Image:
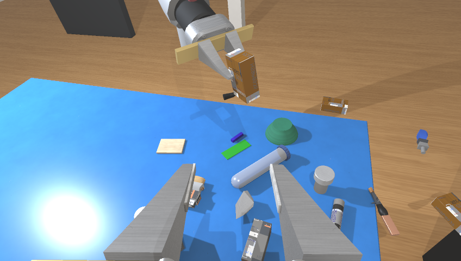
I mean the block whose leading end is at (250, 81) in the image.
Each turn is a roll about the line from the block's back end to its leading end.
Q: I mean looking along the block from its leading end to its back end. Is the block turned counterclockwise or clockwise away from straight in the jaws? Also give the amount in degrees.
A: Counterclockwise, 5°

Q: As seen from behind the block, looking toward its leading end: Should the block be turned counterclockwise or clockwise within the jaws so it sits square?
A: Counterclockwise

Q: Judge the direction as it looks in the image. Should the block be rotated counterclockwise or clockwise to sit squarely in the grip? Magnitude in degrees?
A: Clockwise, 5°

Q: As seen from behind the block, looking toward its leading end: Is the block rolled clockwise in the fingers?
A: Yes

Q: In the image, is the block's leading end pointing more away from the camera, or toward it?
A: Toward
